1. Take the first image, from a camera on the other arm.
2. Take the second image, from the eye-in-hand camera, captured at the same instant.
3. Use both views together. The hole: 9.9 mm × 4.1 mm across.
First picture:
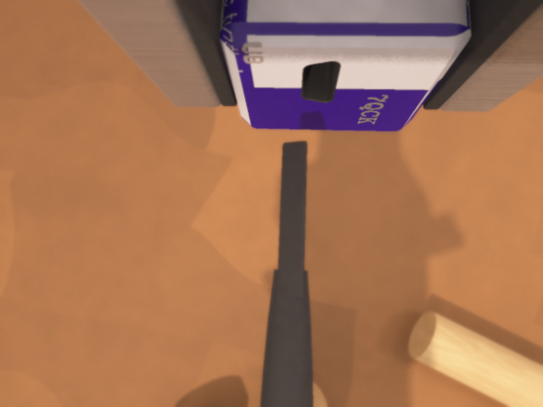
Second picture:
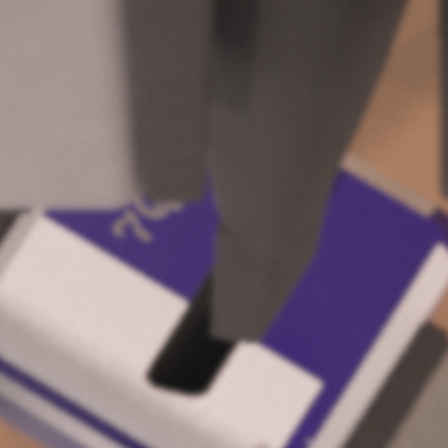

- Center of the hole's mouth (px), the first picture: (319, 83)
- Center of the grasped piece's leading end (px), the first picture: (294, 152)
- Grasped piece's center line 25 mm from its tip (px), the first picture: (288, 356)
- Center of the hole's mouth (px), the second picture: (207, 333)
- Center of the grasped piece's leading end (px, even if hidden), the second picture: (266, 288)
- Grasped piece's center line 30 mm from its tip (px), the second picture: (301, 62)
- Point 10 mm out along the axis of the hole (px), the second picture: (210, 284)
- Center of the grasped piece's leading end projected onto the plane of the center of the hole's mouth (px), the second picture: (259, 330)
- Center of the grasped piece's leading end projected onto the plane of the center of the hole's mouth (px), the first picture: (296, 91)
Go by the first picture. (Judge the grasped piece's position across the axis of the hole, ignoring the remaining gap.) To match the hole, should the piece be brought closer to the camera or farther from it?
Closer
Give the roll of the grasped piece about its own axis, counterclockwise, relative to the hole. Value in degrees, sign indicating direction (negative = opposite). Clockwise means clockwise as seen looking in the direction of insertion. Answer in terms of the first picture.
0.0
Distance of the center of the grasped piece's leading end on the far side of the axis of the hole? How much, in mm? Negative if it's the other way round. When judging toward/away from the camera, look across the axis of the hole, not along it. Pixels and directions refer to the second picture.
0.6
